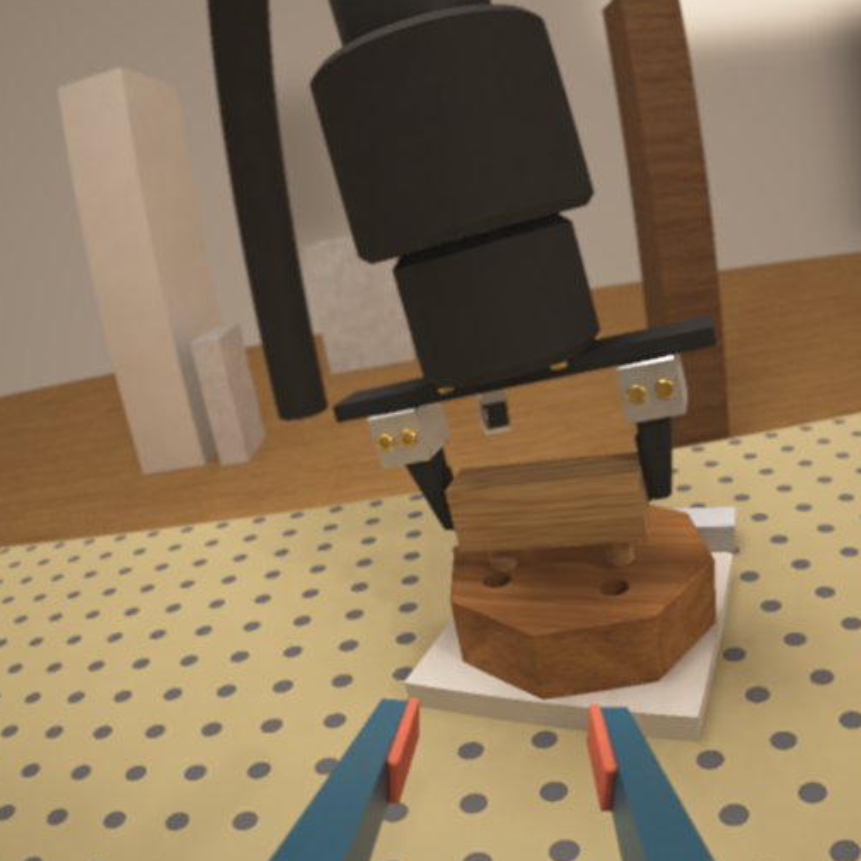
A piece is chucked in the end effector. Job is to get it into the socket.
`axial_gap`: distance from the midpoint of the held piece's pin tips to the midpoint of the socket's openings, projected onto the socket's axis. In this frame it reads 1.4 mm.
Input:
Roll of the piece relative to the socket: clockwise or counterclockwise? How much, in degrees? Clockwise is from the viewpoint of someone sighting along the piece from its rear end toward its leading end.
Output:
6.7 degrees counterclockwise
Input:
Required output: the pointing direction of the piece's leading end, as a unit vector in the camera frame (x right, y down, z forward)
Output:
[0.22, 0.94, 0.28]
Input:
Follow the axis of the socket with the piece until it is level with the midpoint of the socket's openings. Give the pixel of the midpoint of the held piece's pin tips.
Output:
(562, 567)
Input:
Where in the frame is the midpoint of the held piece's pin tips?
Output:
(561, 564)
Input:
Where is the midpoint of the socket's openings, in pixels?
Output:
(554, 584)
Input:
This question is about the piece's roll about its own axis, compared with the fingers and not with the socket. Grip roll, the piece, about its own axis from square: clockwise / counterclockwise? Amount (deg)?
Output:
0.3 degrees clockwise
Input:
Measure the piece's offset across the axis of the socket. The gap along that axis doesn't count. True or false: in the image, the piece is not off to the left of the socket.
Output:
True
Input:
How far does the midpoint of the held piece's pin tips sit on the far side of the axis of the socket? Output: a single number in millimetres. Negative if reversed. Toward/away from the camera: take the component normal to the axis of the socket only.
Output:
9.7
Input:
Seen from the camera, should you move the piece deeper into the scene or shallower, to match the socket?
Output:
Shallower
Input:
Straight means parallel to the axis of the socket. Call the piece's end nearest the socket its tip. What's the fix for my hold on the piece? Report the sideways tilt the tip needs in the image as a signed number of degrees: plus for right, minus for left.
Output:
-3.2°
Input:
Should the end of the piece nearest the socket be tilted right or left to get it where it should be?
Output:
left
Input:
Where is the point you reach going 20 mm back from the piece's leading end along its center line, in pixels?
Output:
(551, 511)
